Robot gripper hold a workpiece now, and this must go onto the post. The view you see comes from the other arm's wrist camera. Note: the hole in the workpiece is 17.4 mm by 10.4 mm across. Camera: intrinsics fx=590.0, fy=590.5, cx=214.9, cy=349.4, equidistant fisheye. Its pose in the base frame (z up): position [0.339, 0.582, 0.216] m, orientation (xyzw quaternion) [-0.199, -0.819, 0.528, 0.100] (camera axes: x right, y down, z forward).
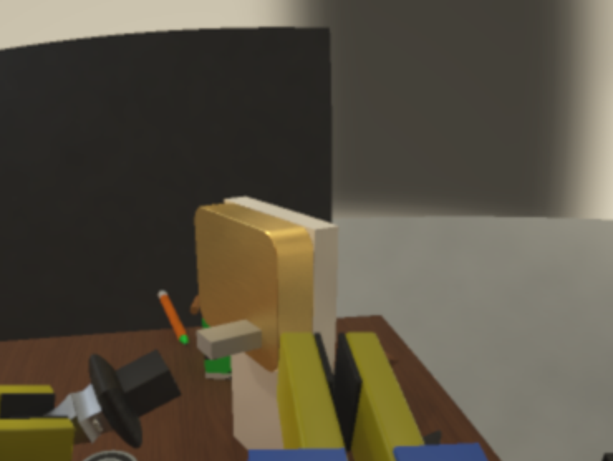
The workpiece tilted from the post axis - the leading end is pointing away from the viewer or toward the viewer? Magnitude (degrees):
15 deg toward

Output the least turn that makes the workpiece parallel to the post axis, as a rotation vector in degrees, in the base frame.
[0, -19, 7]

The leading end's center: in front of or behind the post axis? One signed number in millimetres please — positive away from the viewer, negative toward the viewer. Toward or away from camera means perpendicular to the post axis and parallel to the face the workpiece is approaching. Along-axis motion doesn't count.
-17.6

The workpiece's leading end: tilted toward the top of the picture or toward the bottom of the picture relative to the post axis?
Up

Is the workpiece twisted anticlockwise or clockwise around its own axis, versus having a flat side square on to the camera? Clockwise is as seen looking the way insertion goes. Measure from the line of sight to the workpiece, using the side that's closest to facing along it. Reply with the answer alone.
Clockwise

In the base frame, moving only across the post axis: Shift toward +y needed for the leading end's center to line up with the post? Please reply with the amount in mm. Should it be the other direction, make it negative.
-19.1
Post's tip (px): (203, 345)
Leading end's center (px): (169, 371)
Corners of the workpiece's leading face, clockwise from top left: (156, 347), (169, 369), (182, 395), (169, 373)
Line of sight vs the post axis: 69 deg
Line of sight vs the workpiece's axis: 88 deg
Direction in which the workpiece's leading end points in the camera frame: [0.88, -0.46, 0.12]
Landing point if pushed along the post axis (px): (222, 358)
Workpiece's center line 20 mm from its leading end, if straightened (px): (124, 382)
